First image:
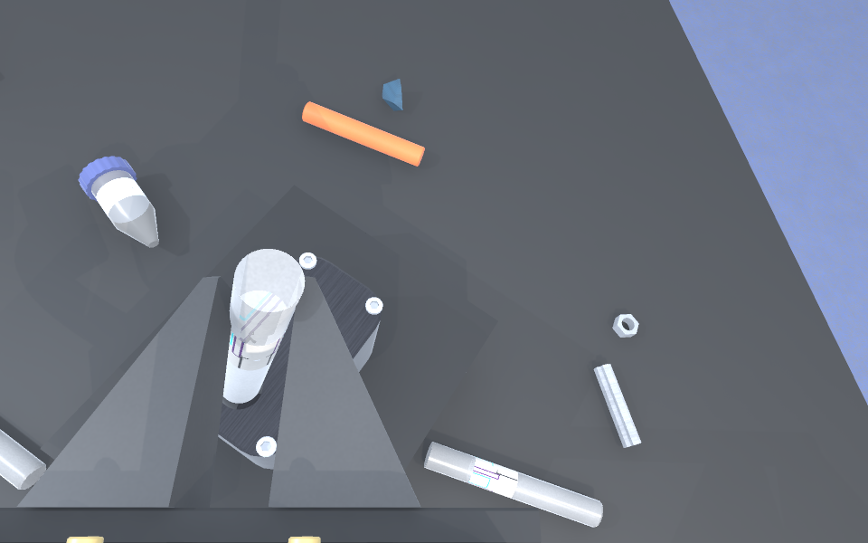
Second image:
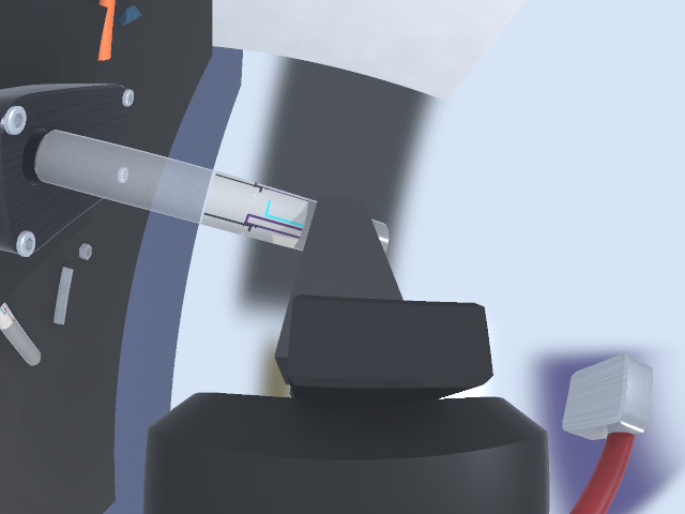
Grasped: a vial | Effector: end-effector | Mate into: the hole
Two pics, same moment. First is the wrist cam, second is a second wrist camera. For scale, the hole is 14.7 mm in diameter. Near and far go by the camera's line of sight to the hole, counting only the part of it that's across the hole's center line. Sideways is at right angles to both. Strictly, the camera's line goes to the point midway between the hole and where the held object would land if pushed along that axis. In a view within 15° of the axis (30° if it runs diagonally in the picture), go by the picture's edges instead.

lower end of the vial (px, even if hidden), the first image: [240, 383]
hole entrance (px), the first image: [240, 388]
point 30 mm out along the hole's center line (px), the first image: [226, 365]
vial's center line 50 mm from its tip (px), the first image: [251, 343]
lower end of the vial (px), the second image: [47, 155]
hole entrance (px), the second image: [39, 157]
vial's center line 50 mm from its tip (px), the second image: [218, 200]
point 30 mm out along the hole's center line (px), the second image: [131, 166]
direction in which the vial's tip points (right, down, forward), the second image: [-0.89, -0.24, -0.39]
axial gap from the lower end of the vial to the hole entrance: 2 mm
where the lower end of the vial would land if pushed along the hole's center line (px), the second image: [41, 154]
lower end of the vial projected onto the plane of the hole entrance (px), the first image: [241, 385]

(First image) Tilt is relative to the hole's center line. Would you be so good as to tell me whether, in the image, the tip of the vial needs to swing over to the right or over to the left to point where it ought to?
It needs to swing 9° over to the right.

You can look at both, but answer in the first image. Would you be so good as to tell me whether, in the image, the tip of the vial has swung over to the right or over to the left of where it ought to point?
It has swung 9° over to the left.

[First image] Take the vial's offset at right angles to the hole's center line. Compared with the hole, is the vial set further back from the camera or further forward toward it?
Further back

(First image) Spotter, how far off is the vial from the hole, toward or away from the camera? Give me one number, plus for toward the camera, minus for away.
-1 mm

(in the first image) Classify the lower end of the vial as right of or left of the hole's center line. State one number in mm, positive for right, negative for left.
1

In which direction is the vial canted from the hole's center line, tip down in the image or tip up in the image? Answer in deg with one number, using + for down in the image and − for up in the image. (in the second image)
-7

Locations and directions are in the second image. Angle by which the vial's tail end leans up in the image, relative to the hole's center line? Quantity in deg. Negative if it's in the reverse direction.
-7

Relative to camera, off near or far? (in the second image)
Far

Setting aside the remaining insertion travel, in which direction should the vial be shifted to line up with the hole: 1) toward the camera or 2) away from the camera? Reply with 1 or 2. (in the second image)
1

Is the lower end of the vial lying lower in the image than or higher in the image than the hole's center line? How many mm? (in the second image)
higher, 1 mm
